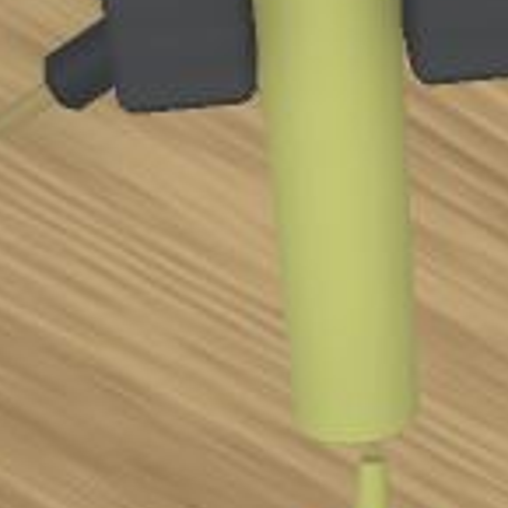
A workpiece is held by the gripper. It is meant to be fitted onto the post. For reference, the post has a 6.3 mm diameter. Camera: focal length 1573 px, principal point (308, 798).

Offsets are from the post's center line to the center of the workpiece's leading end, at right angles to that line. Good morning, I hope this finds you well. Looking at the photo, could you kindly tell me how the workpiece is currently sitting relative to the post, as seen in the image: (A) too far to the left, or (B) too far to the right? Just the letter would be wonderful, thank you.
A
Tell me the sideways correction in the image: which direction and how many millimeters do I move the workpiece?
Right, 1 mm
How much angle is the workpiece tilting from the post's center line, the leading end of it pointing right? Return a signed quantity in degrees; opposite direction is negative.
+5
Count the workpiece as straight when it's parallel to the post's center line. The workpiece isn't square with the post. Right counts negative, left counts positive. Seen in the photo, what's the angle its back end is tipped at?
5°
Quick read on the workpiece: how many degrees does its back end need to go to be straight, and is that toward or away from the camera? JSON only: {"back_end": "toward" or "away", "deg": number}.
{"back_end": "away", "deg": 5}
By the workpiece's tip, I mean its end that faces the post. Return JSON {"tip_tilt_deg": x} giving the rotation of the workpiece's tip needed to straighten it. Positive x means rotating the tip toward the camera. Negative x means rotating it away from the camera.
{"tip_tilt_deg": 5}
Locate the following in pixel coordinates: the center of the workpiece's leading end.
(356, 417)
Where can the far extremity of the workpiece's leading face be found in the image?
(357, 389)
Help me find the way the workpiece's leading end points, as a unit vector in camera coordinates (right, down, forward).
[0.09, 0.75, 0.65]
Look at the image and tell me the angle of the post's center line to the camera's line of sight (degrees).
66 degrees
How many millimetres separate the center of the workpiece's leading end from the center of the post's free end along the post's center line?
3 mm
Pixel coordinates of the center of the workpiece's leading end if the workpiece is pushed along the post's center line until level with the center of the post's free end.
(356, 459)
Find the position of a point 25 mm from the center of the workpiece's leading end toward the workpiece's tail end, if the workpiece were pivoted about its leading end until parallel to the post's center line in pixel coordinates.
(362, 28)
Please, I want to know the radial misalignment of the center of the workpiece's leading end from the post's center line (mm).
1 mm
